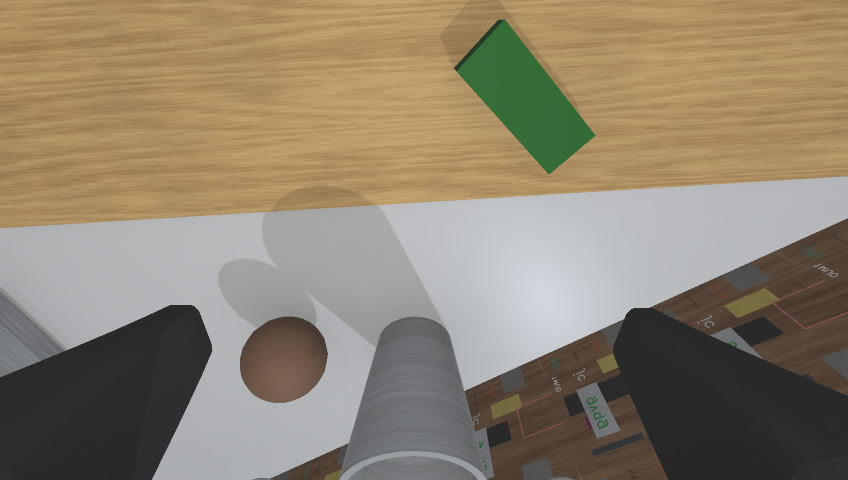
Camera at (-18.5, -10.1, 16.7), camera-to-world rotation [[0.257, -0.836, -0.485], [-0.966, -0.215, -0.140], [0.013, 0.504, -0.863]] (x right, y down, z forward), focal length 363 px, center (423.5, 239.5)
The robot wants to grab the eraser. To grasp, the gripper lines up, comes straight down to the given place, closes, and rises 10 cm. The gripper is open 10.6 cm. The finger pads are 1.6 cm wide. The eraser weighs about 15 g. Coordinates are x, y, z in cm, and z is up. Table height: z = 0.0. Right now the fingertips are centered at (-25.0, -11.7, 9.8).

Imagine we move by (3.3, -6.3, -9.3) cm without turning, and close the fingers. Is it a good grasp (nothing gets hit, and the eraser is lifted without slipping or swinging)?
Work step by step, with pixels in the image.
Open fingertips: (453, 155) and (683, 159)
Their height above the table: 0.6 cm
Way in: clear.
The fingers overlap it by 0.7 cm from their tips.
They meet a corner or a slope.
That's too steep for friction to hold.
Answer: No
